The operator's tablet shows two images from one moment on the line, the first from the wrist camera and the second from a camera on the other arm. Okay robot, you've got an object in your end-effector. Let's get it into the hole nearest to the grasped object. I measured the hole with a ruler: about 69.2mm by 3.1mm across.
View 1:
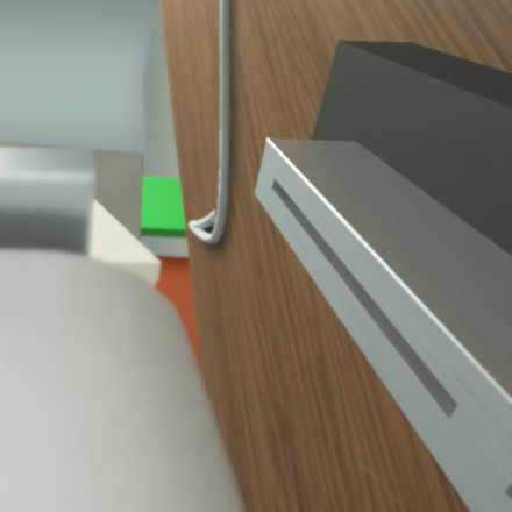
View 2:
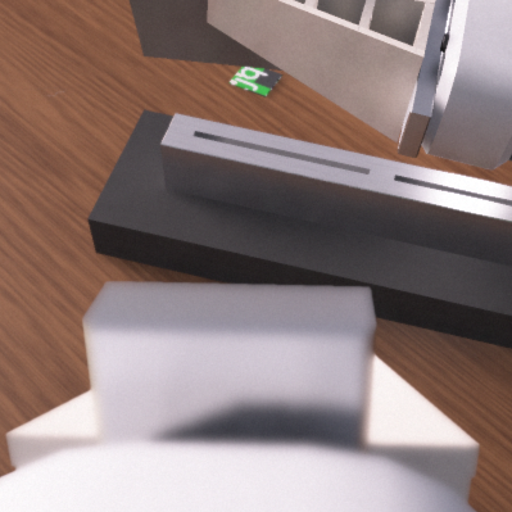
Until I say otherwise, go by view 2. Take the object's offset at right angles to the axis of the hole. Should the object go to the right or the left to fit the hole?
It should go to the right.

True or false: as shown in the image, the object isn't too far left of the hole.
False

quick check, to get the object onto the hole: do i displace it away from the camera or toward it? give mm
toward the camera, 2 mm

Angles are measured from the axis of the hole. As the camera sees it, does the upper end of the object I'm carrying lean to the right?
No

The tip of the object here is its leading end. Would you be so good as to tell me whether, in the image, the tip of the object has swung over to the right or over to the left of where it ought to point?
It has swung 7.2° over to the right.

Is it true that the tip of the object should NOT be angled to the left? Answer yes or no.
no
